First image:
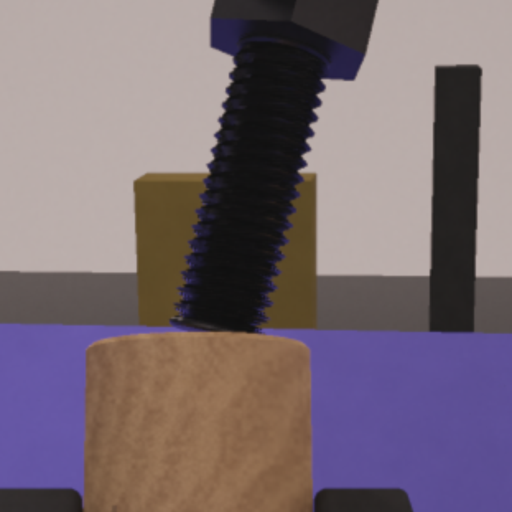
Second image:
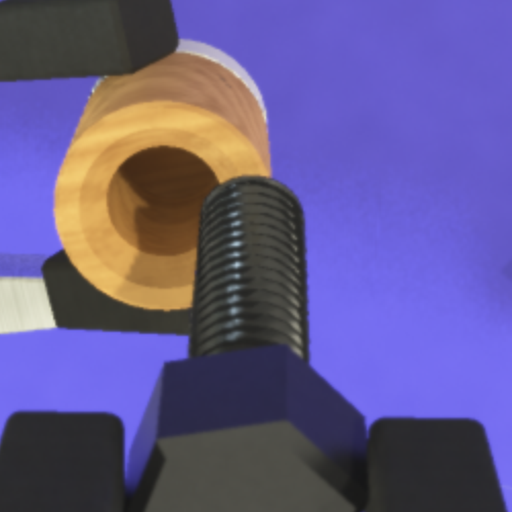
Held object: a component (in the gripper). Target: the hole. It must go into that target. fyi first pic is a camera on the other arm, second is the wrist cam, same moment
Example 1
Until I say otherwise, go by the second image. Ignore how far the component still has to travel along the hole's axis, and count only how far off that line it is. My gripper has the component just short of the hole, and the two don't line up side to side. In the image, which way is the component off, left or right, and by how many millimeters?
Right, 7 mm
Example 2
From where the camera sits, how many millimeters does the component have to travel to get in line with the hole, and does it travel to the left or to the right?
7 mm, to the left
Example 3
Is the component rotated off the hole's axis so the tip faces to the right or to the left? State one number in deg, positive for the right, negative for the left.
1
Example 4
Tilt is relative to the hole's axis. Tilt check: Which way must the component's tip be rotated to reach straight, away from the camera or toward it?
The tip must be rotated 14° away from the camera.
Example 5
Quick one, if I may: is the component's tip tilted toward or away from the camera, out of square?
Toward
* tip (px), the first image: [215, 336]
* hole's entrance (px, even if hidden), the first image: [198, 346]
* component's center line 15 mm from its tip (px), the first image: [259, 154]
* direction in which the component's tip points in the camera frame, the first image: [-0.24, 0.97, -0.08]
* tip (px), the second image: [252, 217]
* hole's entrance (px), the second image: [163, 209]
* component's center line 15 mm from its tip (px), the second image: [248, 343]
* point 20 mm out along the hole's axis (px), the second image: [148, 311]
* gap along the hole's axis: 2 mm
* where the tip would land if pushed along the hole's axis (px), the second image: [252, 210]
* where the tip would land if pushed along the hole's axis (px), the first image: [215, 357]
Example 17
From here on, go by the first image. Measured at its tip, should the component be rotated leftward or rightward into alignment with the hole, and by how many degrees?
Rightward, 14°
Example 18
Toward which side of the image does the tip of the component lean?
Left
